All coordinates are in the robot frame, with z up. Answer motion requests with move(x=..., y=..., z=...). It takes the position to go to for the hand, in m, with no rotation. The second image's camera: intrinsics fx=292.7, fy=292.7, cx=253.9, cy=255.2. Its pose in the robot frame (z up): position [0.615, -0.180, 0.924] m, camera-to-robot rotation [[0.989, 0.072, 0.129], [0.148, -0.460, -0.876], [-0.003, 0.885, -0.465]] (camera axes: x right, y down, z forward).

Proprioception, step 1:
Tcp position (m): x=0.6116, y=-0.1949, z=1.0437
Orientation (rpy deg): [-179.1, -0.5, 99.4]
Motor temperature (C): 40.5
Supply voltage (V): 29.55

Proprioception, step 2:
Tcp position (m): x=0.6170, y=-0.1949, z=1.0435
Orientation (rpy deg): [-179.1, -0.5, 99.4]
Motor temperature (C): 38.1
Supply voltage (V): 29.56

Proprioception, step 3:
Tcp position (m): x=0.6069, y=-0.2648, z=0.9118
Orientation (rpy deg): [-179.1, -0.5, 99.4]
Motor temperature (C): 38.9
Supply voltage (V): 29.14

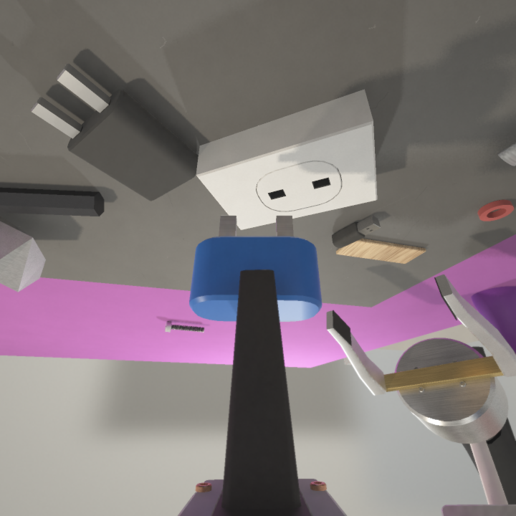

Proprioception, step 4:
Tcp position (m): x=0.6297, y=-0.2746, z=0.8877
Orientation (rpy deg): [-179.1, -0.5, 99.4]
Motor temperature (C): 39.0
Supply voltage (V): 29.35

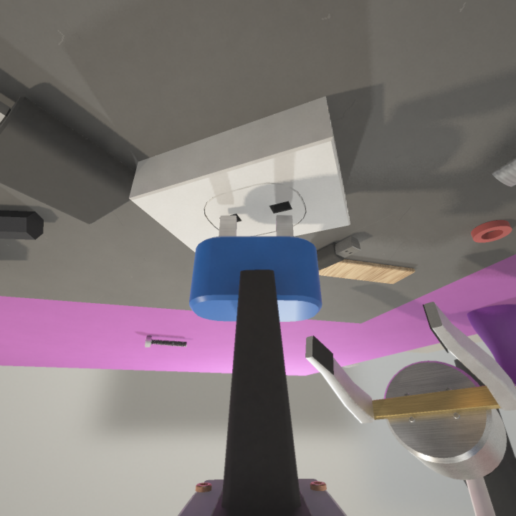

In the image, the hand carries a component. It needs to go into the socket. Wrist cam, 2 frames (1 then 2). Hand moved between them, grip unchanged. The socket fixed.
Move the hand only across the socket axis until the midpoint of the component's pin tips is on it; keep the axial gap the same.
move(x=0.6294, y=-0.2759, z=0.8877)

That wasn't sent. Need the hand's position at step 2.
x=0.6170, y=-0.1949, z=1.0435

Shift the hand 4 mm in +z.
move(x=0.6297, y=-0.2746, z=0.8917)
